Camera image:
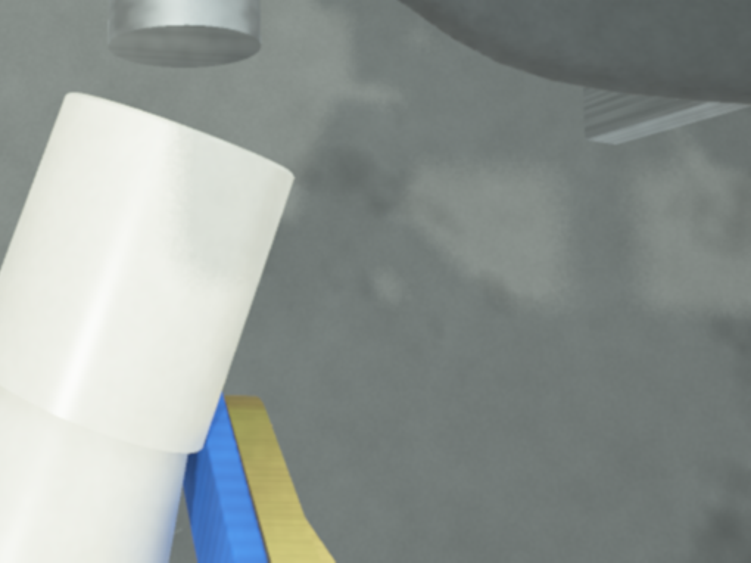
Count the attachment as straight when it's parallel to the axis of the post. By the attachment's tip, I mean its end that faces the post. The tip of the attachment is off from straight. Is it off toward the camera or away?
toward
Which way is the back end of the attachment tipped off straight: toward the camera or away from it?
The back end is tipped away from the camera.
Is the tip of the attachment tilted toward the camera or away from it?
toward
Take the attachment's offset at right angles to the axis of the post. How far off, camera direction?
2 mm too far from the camera.
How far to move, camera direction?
2 mm toward the camera.
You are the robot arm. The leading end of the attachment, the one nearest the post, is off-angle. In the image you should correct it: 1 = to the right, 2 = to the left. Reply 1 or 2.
2
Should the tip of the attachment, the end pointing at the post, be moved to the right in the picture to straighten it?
No
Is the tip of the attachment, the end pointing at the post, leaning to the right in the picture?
Yes
